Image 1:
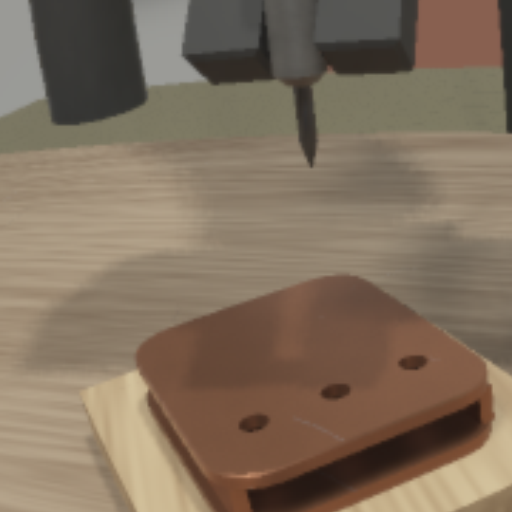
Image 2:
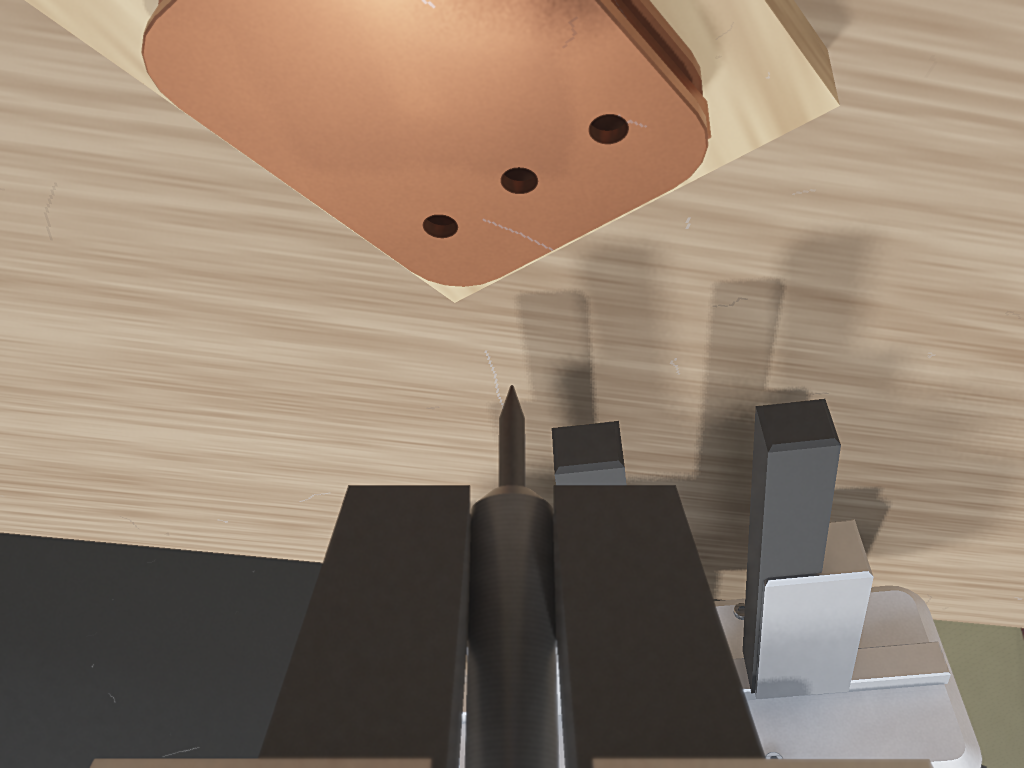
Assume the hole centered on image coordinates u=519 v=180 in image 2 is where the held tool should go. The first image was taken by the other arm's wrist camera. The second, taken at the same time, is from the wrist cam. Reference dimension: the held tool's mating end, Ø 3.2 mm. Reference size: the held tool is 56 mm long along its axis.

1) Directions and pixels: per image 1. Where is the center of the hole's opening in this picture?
(335, 391)
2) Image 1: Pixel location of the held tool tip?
(311, 168)
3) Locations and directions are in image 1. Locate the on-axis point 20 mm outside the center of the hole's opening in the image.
(319, 296)
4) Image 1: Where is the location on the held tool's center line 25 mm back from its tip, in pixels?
(296, 28)
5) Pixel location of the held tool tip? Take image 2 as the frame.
(512, 386)
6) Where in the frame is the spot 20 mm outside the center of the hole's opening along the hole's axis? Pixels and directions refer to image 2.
(515, 282)
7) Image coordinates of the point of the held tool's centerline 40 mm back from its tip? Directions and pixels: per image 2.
(512, 708)
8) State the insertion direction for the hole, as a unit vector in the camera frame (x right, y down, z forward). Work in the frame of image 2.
[0.03, -0.84, 0.54]
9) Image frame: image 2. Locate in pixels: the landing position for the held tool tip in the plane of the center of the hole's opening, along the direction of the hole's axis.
(520, 149)
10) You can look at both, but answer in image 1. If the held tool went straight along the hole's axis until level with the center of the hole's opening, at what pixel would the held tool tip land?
(344, 373)
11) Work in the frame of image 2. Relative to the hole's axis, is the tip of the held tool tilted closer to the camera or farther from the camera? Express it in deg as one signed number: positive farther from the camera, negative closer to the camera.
0
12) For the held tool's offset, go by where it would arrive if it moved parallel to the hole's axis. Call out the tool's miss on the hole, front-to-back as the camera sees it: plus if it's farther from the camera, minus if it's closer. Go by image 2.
-6.6 mm
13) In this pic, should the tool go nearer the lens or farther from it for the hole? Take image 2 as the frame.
Farther
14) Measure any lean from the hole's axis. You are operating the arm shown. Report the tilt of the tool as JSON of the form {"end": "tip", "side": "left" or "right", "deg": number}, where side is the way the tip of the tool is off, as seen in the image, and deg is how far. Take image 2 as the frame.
{"end": "tip", "side": "left", "deg": 2}
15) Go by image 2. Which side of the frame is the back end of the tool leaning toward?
Right
